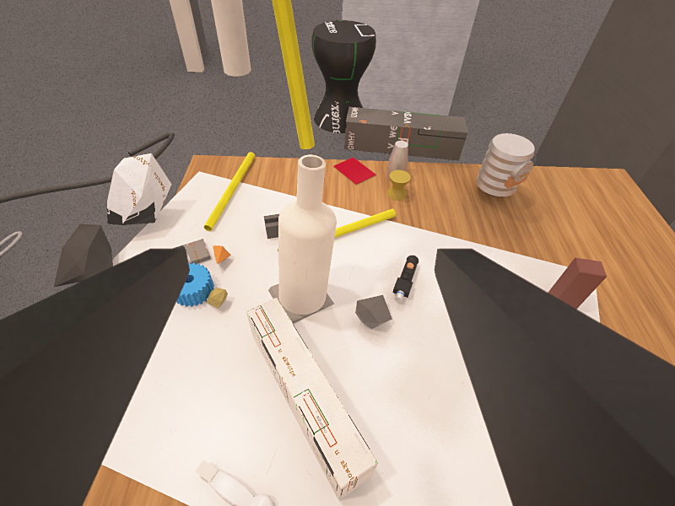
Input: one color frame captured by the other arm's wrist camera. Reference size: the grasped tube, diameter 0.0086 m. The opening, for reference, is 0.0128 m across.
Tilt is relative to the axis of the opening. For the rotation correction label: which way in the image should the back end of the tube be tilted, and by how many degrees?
Right, 13°
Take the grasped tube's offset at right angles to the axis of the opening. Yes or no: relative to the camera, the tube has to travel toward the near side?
No
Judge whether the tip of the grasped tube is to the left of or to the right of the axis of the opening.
Left
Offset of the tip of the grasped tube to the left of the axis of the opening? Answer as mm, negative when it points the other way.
3.3
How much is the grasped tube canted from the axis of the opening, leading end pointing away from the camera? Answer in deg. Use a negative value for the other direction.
-7
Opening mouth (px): (311, 162)
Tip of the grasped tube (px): (307, 146)
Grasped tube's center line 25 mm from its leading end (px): (299, 102)
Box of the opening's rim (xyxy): [301, 156, 322, 168]
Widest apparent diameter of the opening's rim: 21 px
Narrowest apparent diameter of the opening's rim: 12 px
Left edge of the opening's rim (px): (301, 161)
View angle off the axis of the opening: 57°
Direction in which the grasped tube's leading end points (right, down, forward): [0.13, 0.76, 0.64]
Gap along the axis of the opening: 12.2 mm
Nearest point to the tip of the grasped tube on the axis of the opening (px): (313, 144)
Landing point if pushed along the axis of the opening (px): (306, 164)
